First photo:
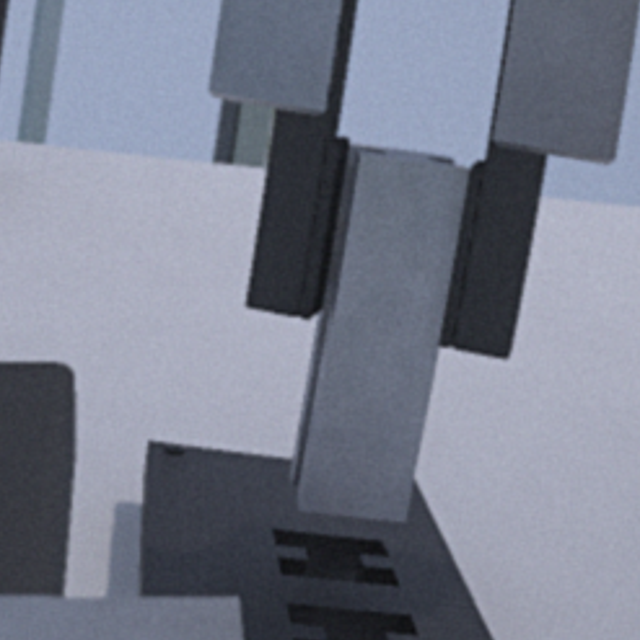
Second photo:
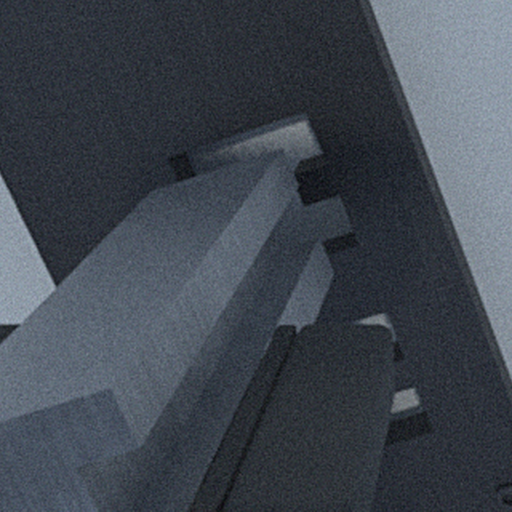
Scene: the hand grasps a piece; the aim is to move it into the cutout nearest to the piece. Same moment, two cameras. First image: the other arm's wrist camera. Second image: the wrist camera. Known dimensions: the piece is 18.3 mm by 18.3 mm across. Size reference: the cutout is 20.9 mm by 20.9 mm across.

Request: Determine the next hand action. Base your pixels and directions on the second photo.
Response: It's lined up and straight, so push it straight in.
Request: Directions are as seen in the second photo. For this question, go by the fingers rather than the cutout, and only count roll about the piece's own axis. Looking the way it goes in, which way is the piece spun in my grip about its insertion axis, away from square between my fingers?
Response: Counterclockwise
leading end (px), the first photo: (345, 497)
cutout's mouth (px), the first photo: (334, 557)
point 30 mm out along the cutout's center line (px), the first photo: (365, 398)
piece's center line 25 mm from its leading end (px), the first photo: (371, 362)
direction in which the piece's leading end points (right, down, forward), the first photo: [-0.14, 0.99, 0.08]
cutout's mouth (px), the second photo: (264, 202)
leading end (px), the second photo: (244, 232)
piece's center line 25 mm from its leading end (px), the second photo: (188, 316)
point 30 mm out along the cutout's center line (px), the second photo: (205, 292)
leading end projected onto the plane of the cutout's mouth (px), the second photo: (264, 201)
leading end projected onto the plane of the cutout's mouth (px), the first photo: (334, 556)
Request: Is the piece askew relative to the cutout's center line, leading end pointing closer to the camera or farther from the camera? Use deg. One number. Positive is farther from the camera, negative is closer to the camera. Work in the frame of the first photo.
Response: 0
